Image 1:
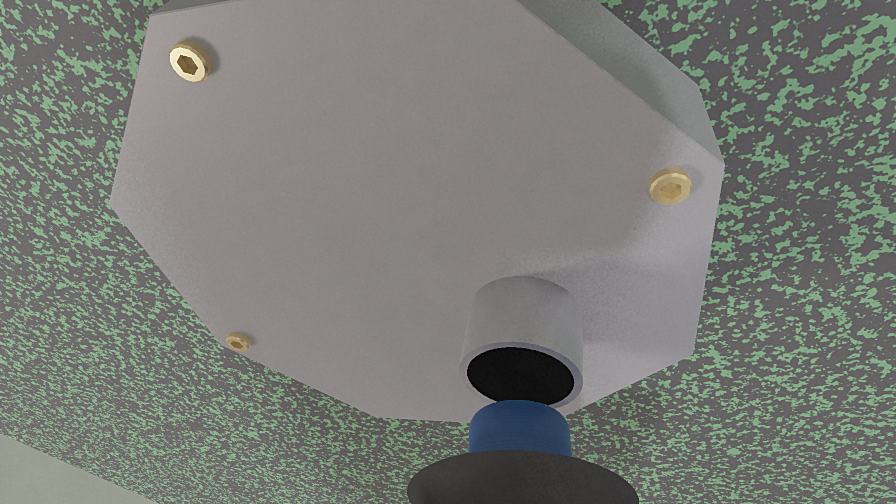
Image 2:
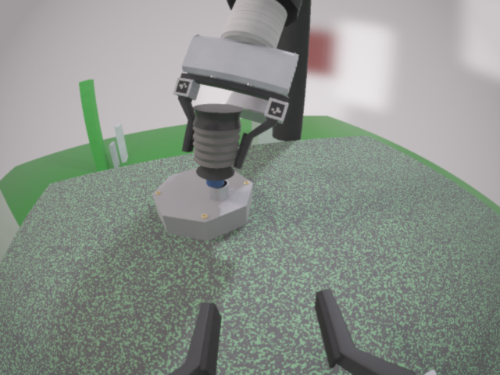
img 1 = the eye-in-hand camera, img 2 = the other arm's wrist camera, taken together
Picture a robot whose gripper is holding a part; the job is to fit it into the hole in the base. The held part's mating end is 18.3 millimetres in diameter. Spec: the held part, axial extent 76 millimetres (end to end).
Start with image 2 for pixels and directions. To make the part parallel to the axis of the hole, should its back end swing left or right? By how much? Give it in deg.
5° left
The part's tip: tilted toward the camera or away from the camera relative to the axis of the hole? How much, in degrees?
2° away
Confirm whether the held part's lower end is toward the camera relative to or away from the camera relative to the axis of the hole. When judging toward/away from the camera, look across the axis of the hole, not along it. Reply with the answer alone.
Toward
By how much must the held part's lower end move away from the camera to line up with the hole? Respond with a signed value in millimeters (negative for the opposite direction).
7.4
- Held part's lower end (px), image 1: (518, 424)
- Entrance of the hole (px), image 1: (519, 379)
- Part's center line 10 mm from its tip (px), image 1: (519, 478)
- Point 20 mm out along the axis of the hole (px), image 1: (509, 491)
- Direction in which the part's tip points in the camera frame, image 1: [0.08, -0.68, 0.73]
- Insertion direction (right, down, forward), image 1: [0.17, -0.69, 0.71]
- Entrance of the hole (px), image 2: (218, 183)
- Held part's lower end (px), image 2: (215, 183)
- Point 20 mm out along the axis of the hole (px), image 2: (217, 166)
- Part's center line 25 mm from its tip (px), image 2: (215, 160)
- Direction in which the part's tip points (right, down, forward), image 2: [-0.10, 0.84, 0.53]
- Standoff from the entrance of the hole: 4.6 mm
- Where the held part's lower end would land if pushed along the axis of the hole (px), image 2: (215, 187)
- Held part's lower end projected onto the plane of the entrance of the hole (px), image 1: (520, 402)
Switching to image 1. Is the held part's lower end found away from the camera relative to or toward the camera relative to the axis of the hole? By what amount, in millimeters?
8.1 mm away
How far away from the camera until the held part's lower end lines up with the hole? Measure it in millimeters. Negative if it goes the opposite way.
-8.1
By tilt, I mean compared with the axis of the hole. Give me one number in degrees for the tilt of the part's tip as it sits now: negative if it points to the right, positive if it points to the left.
+5°
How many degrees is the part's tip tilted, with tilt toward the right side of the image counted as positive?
-5°
